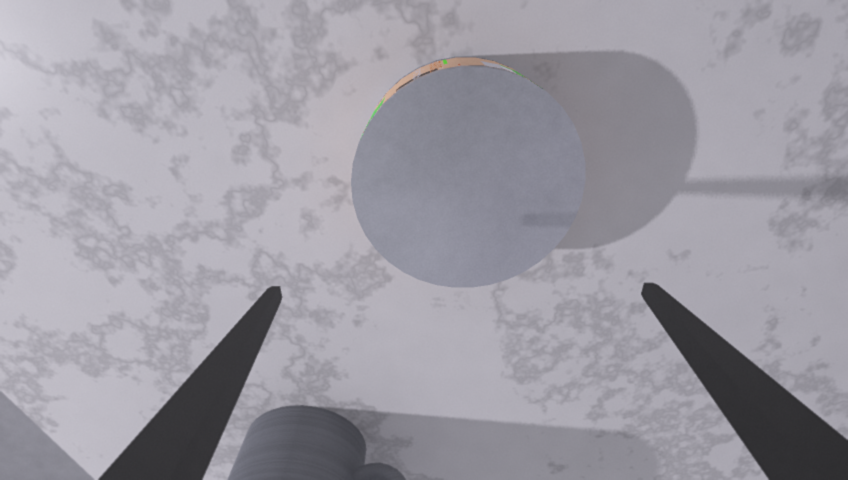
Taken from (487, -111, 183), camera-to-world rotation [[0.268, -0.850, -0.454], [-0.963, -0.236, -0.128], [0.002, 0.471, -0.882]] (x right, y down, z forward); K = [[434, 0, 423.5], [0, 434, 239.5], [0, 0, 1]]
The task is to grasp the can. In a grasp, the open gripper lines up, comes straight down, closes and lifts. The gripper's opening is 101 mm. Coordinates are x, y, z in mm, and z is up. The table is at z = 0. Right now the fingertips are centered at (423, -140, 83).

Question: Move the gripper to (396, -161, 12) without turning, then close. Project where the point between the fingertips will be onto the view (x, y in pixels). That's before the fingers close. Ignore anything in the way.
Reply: (474, 257)

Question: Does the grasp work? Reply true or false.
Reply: false

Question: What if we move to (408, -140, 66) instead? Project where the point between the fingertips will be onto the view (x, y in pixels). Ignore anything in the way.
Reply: (444, 296)

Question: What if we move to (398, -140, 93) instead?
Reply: (438, 378)
